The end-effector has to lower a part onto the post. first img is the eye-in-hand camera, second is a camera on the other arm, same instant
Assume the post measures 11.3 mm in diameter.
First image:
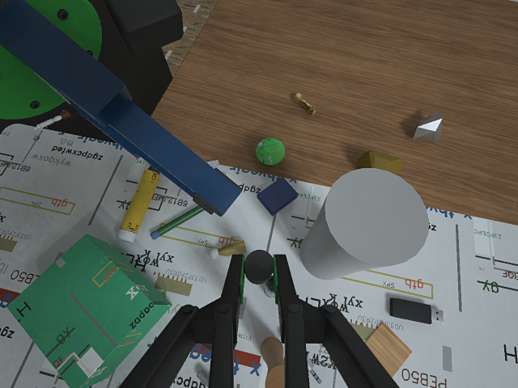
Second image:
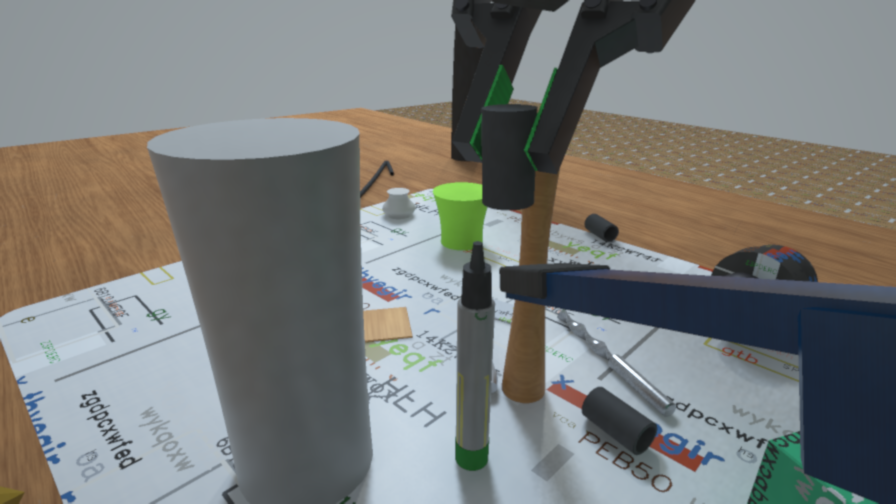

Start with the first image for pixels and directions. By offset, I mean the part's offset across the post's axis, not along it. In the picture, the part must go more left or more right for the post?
More right
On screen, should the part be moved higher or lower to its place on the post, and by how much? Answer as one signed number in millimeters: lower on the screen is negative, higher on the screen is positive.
-5.0 mm
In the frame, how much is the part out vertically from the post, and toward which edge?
5.0 mm, toward the top edge
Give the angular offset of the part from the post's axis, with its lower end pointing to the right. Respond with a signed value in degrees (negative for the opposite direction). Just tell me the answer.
-2
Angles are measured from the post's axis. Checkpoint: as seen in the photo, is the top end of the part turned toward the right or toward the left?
right
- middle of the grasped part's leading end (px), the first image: (257,271)
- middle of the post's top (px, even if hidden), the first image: (276,281)
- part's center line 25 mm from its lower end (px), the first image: (259,265)
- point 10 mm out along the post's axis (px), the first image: (277,280)
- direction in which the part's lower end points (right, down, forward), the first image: [-0.04, 0.37, 0.93]
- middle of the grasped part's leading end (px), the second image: (508,202)
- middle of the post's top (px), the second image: (478,243)
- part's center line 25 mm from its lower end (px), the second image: (509,120)
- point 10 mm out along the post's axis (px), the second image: (478,215)
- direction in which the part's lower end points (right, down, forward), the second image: [0.03, 0.92, 0.39]
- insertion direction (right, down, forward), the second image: [0.00, 0.91, 0.41]
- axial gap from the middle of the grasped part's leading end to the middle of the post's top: 18.4 mm
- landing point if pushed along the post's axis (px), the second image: (505,256)
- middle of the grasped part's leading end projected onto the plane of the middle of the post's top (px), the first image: (257,274)
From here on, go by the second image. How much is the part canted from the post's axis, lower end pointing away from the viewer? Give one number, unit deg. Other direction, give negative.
-1
